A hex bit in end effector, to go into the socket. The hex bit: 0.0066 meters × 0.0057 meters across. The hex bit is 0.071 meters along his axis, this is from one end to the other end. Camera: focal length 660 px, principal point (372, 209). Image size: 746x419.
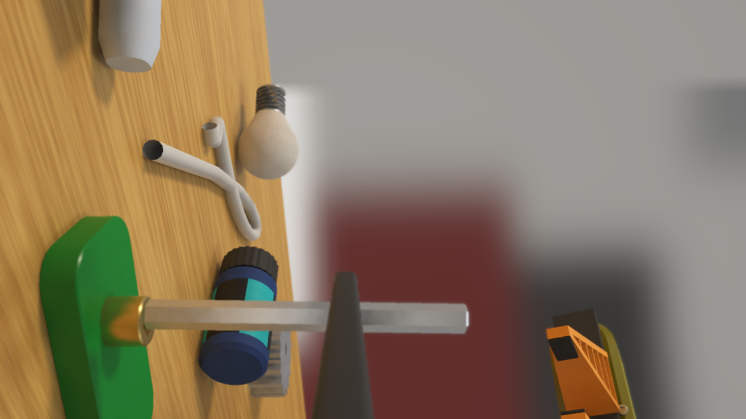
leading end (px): (146, 314)
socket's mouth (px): (147, 320)
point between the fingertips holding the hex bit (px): (345, 301)
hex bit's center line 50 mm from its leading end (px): (374, 317)
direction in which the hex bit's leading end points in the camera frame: [-1.00, -0.02, -0.04]
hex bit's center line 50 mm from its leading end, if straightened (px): (374, 309)
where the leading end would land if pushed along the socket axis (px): (131, 314)
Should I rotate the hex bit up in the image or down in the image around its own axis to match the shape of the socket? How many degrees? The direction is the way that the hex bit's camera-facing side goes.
up, 1°
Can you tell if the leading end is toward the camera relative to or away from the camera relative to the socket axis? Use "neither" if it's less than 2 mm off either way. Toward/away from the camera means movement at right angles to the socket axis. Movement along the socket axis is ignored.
toward
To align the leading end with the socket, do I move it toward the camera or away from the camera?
away
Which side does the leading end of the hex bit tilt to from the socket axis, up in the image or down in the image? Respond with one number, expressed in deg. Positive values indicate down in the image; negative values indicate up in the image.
-2
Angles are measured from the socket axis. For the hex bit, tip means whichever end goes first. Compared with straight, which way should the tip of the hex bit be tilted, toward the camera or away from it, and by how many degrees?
Away from the camera, 2°
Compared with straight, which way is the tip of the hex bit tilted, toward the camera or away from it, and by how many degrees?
Toward the camera, 2°
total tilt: 3°
